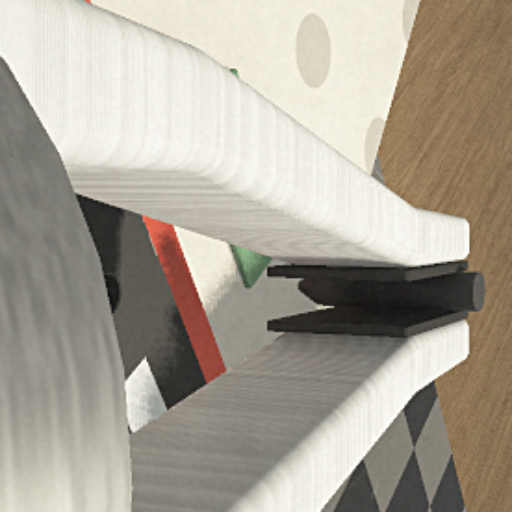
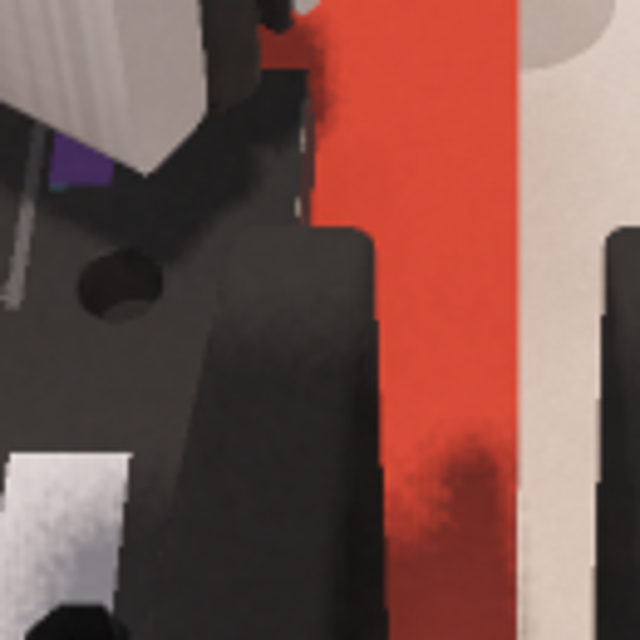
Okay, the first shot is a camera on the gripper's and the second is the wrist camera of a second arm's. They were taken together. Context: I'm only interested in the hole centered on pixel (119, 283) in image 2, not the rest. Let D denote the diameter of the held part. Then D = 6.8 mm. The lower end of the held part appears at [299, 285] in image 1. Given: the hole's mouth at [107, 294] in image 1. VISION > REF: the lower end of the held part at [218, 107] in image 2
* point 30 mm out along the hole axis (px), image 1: [252, 307]
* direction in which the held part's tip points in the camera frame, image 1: [-0.95, 0.00, 0.31]
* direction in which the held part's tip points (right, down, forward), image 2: [-0.03, 0.54, 0.84]
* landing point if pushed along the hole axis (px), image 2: [256, 332]
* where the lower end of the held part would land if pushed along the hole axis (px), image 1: [152, 274]
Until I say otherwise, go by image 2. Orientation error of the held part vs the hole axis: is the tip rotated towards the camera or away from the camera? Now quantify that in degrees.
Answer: 0°
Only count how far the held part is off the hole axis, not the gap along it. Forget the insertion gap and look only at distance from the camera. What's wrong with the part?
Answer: Too close to the camera.
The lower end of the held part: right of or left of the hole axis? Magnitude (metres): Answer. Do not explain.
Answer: 0.0108 m right
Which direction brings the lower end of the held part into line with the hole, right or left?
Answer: left
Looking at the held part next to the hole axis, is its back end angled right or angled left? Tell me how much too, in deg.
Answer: 3° right
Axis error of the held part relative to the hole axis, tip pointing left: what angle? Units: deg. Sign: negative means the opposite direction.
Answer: +3
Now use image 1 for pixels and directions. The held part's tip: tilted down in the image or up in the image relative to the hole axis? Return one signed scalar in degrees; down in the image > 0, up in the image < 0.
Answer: +2
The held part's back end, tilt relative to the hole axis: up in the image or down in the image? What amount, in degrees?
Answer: 2° up
